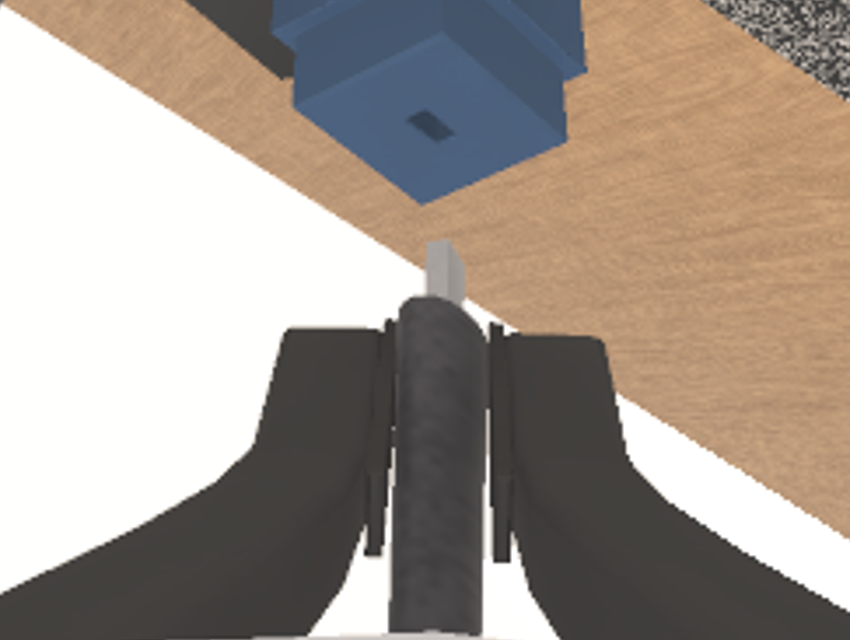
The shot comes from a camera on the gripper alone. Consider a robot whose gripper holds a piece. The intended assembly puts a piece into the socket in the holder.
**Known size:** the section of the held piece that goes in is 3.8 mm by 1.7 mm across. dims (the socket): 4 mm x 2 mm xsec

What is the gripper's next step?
Roll the piece 18 degrees counterclockwise, as seen from its tail end. Shift the piece 1.0 mm left. Then push it straight in.

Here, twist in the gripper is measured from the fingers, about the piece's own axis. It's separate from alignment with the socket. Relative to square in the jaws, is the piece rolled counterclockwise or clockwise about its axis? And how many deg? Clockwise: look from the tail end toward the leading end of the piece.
Can't tell exactly from this view: somewhere between 3 degrees counterclockwise and 32 degrees counterclockwise. A closer look or another angle would help.

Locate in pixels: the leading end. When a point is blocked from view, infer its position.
(445, 253)

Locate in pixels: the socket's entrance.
(431, 128)

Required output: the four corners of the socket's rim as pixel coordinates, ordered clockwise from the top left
(406, 120), (426, 111), (456, 136), (436, 145)

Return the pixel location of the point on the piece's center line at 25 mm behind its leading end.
(436, 598)

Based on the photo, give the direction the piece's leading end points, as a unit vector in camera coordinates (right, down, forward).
[0.04, -0.71, 0.71]

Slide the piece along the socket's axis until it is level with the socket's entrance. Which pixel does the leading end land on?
(444, 129)
